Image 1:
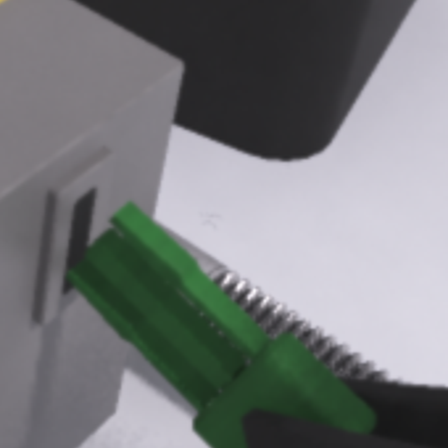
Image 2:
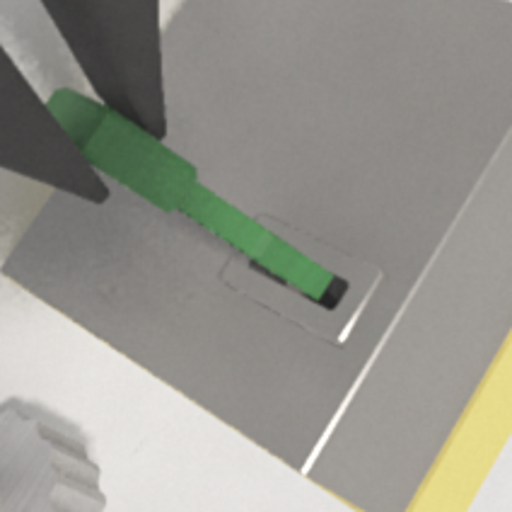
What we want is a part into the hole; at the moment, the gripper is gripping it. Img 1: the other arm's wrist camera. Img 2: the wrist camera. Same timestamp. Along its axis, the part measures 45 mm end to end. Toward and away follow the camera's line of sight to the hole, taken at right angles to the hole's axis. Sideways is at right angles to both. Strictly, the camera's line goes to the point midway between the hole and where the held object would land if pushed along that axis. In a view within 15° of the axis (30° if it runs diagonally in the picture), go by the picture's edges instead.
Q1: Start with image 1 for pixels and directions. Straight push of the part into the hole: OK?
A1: Not yet. Swing the part's rear end 11 deg toward the top of the picture and 16 deg toward the viewer, pivoting on its tip. Roll it 4 deg anticlockwise, as seen from its rear end. Move the part 1.9 mm toward the bottom of the picture and 2.3 mm away from the viewer. Then push it straight in.
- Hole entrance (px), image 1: [78, 242]
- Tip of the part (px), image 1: [97, 239]
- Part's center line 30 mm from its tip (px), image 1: [244, 386]
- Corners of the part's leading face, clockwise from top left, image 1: [113, 214], [131, 199], [81, 263], [64, 277]
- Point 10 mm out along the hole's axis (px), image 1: [130, 277]
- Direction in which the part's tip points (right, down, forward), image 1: [-0.69, -0.68, 0.25]
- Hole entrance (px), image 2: [297, 274]
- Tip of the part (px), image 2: [300, 272]
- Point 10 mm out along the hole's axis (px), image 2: [264, 247]
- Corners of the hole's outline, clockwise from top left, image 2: [263, 238], [351, 283], [333, 312], [245, 266]
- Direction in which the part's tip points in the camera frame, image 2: [0.69, 0.53, 0.49]
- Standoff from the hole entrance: 3.2 mm
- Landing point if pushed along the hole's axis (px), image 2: [310, 280]
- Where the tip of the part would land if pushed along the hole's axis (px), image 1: [80, 228]

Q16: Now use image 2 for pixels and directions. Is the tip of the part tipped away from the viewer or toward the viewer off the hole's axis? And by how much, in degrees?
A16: Toward, 19 deg

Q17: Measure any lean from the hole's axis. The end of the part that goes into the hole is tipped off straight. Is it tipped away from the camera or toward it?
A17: toward
